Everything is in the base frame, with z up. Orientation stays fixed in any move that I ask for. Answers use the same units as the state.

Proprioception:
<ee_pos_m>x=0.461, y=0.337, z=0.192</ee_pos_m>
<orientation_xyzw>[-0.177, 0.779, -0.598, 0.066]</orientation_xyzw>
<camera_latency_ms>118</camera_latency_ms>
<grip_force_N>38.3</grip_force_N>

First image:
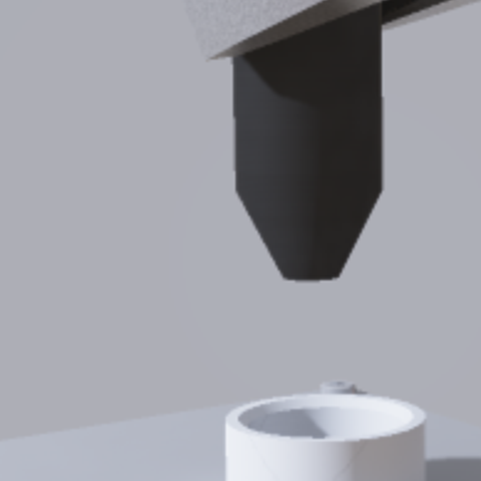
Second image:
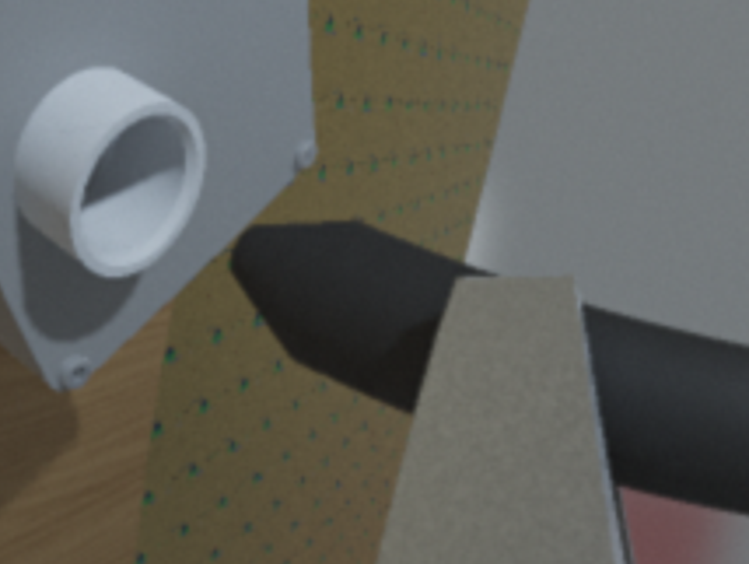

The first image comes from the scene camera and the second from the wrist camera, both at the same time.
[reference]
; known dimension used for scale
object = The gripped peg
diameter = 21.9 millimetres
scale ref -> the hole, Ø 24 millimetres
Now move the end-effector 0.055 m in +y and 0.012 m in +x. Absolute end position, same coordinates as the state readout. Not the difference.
x=0.473, y=0.392, z=0.192
